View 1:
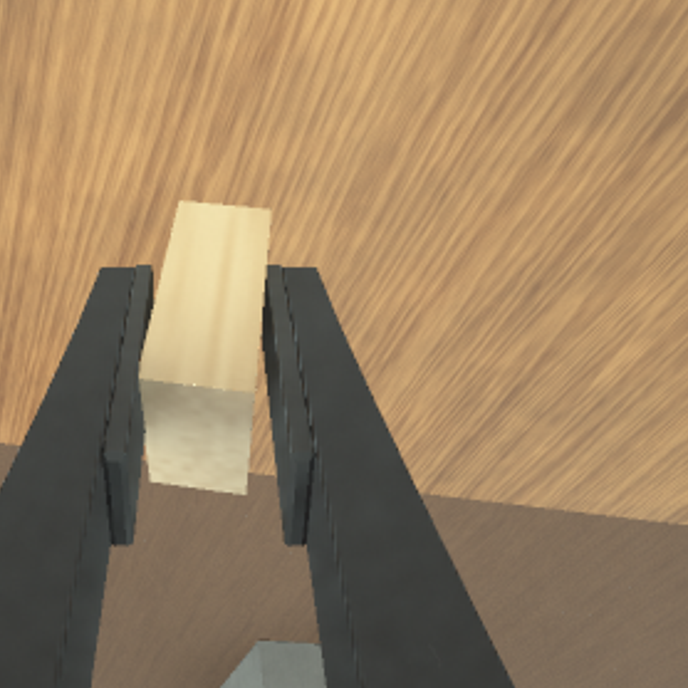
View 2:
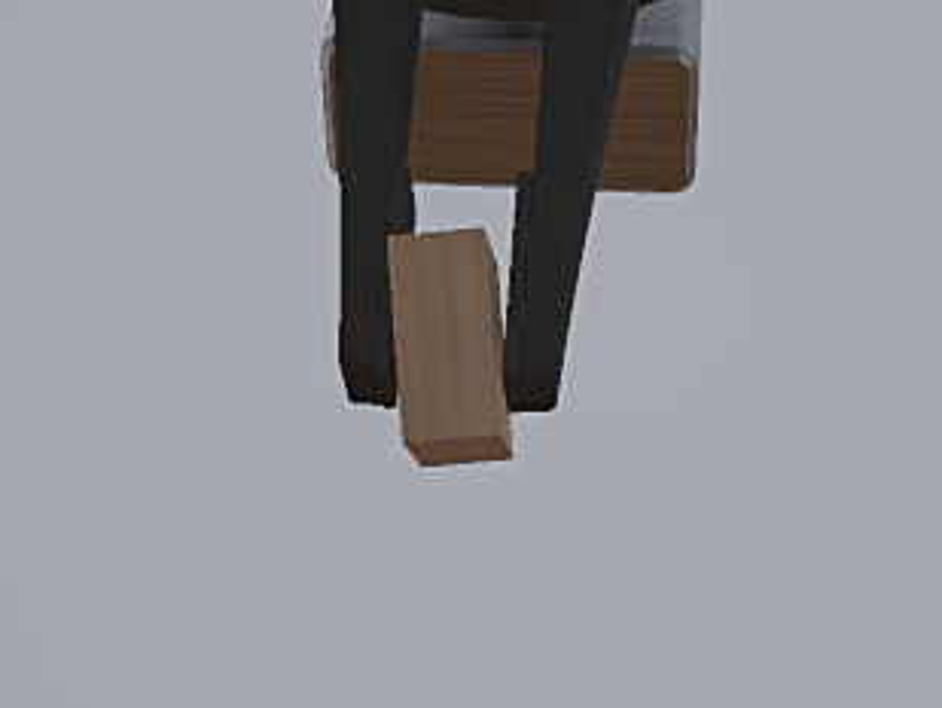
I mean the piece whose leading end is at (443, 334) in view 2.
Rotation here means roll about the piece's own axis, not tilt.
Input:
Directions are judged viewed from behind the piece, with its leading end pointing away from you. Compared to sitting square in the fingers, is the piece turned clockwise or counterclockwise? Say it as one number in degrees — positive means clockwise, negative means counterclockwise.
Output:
8
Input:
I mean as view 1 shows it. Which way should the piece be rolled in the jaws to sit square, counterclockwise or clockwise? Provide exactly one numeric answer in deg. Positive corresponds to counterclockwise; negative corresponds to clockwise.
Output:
8
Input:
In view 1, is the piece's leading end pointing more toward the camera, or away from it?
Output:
Away
